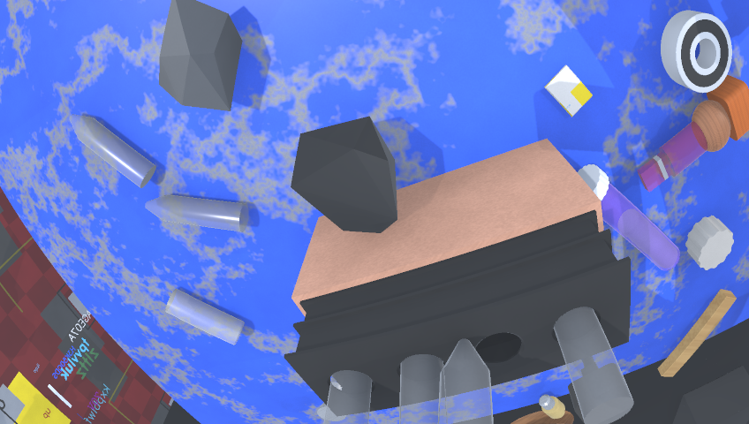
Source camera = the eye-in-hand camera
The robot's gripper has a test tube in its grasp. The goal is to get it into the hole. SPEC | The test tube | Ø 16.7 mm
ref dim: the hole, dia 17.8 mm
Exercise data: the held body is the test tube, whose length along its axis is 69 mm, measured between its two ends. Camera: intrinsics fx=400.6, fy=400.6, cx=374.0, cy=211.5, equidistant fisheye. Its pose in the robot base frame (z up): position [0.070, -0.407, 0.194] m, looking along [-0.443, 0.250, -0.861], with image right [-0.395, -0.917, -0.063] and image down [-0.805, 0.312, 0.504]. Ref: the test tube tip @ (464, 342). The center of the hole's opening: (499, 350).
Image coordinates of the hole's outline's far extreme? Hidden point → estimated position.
(500, 364)

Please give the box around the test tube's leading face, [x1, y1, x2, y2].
[458, 338, 469, 346]

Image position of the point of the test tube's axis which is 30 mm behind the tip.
(465, 413)

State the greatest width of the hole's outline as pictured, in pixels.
47 px

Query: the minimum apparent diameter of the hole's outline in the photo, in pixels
29 px

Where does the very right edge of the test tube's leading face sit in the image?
(469, 341)

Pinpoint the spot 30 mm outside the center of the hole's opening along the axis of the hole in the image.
(512, 418)

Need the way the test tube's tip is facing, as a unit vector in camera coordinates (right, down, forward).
[0.14, -0.50, 0.86]

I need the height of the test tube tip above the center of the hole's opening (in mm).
0 mm

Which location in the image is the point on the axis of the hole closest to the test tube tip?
(499, 350)

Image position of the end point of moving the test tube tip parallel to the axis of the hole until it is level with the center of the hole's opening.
(464, 341)

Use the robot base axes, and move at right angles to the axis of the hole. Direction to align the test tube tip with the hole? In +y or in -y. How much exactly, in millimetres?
-y, 11 mm

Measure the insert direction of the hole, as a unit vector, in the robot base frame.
[0.00, 0.00, -1.00]

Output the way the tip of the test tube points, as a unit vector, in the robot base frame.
[-0.04, -0.07, -1.00]

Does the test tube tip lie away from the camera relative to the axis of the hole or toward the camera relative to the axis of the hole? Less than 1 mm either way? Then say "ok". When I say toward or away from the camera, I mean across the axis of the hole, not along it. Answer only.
Toward

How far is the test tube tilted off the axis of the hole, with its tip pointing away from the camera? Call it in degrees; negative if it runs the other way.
2
